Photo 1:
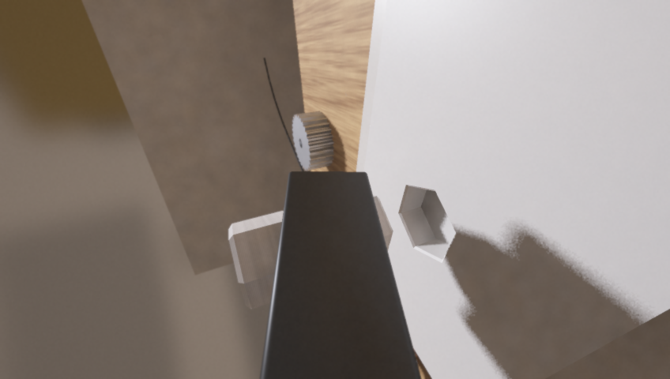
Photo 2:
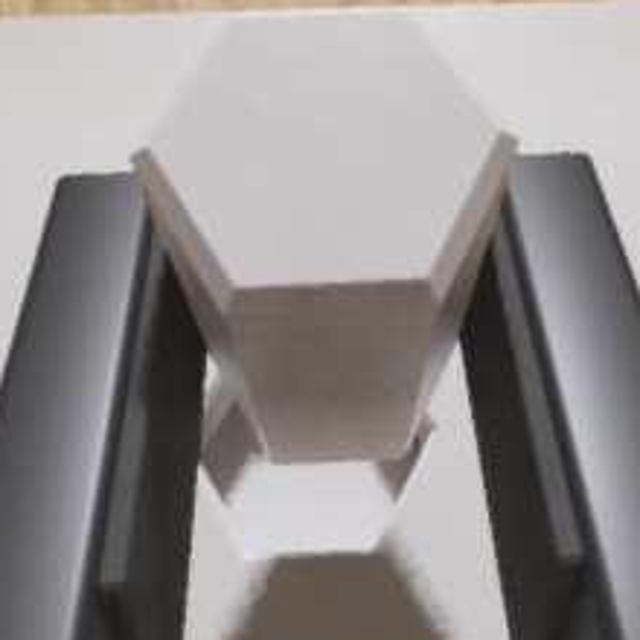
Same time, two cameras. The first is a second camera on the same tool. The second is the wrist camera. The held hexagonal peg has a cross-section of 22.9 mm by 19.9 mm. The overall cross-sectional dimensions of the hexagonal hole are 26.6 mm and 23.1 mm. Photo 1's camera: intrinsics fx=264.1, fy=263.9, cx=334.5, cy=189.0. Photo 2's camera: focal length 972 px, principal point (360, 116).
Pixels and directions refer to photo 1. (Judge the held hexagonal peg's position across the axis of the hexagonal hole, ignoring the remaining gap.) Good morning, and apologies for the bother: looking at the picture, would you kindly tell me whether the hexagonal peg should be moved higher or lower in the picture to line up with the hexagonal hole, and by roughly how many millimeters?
Lower, by 4.6 mm
